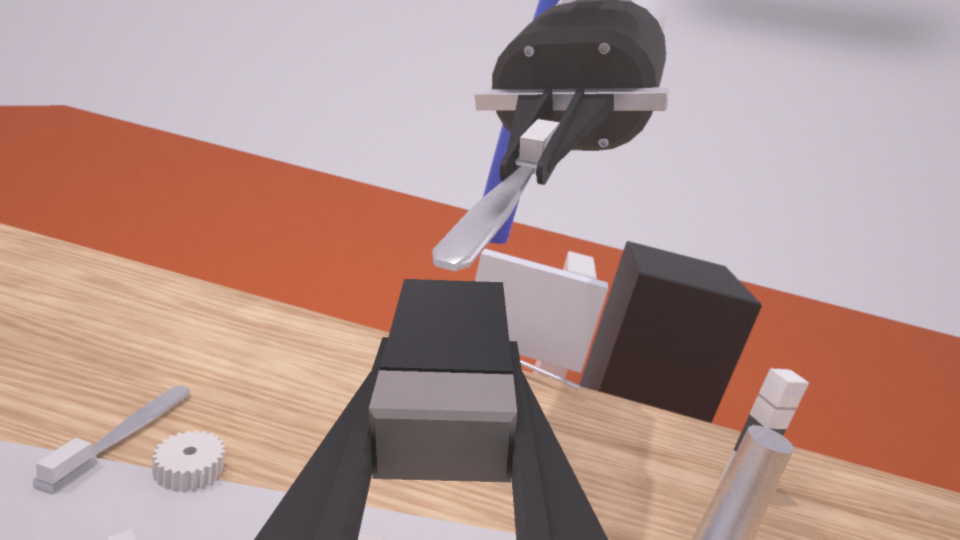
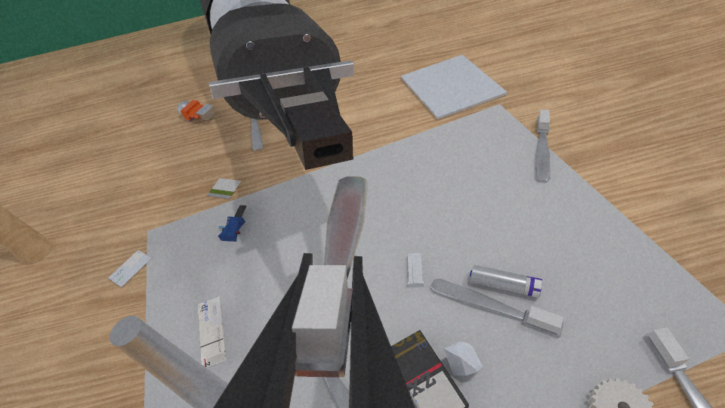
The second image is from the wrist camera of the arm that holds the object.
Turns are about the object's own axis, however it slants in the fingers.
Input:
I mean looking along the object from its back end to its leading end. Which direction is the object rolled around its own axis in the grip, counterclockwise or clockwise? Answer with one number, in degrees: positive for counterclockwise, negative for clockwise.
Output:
7
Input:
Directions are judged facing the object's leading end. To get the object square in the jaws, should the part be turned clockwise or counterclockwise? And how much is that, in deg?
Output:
7 degrees counterclockwise
